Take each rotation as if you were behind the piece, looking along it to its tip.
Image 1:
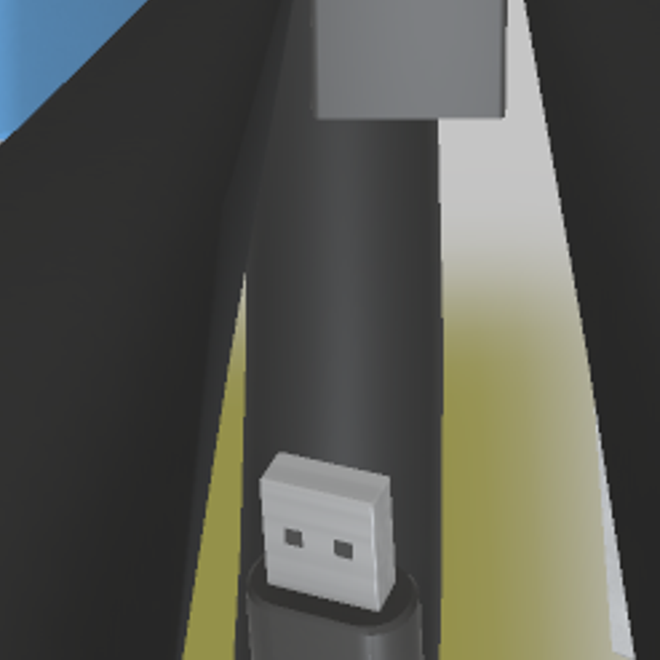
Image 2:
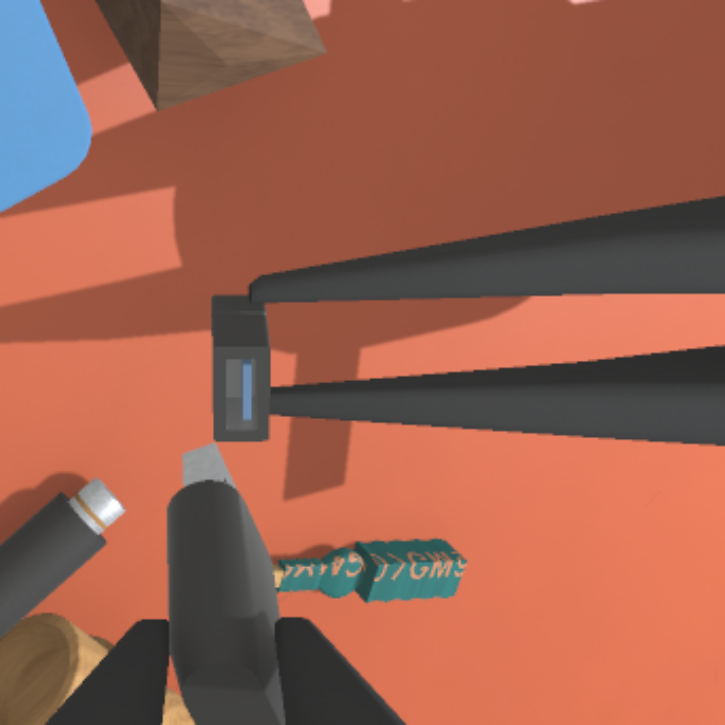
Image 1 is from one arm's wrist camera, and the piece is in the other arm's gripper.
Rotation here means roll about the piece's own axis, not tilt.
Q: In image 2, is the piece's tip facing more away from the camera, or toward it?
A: Away
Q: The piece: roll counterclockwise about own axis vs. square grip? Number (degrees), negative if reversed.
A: +21
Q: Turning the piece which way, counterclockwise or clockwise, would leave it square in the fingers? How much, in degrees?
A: 21° clockwise
